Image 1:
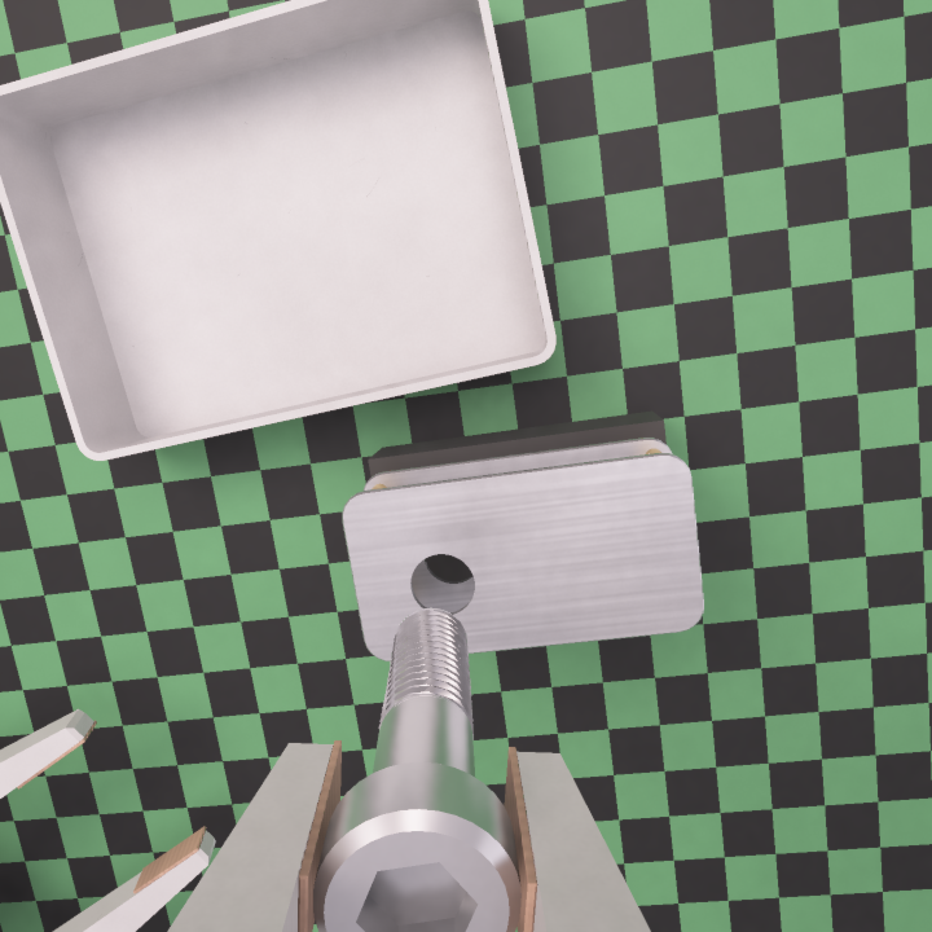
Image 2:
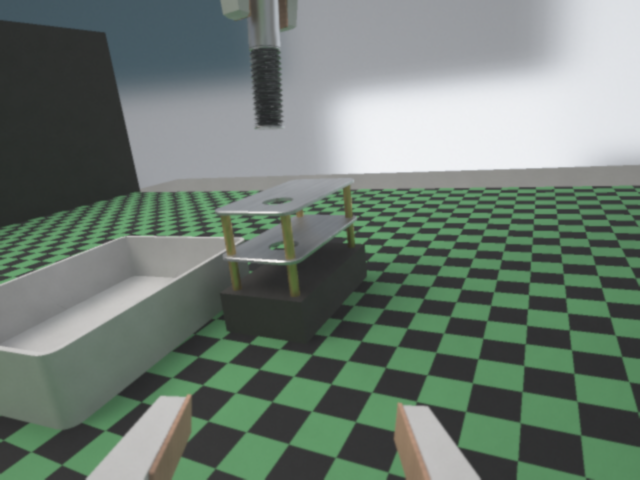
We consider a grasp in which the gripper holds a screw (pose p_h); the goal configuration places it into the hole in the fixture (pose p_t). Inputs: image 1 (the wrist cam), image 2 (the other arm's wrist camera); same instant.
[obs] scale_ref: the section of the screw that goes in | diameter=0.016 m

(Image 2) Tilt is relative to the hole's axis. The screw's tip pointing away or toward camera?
toward
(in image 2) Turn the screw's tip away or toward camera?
away
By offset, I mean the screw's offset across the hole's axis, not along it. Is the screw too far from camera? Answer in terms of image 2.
Yes
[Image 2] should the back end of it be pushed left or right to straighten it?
left
